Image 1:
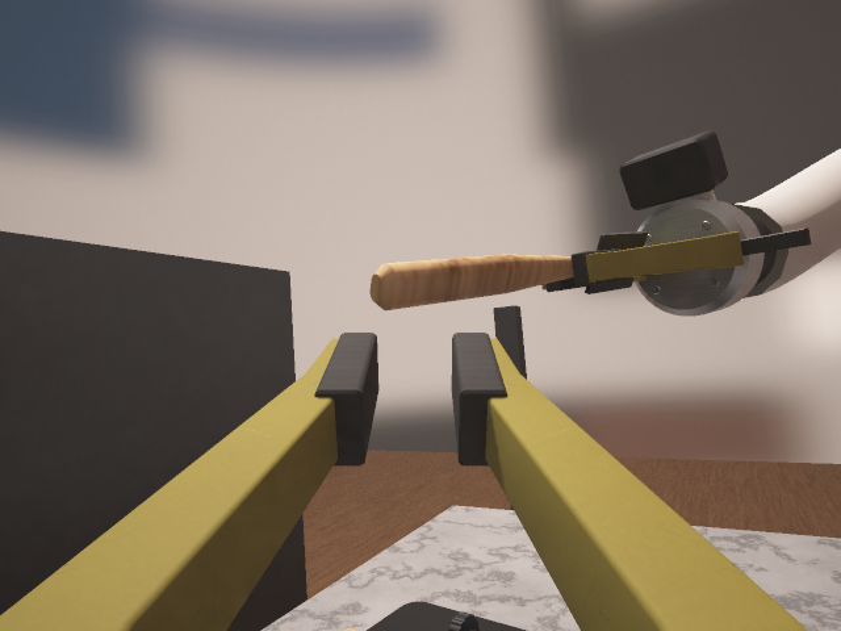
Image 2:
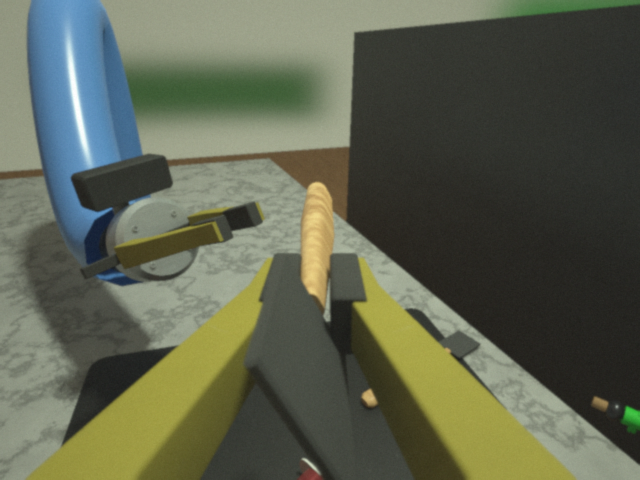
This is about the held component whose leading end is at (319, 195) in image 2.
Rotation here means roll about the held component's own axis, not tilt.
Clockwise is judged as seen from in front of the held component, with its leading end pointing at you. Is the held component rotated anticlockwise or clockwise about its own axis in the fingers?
clockwise

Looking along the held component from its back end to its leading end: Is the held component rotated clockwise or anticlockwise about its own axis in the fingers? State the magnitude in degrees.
28° anticlockwise

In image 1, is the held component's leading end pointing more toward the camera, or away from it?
toward

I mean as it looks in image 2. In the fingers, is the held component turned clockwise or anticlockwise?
anticlockwise

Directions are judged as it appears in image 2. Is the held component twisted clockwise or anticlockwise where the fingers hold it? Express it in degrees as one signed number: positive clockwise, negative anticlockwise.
-28
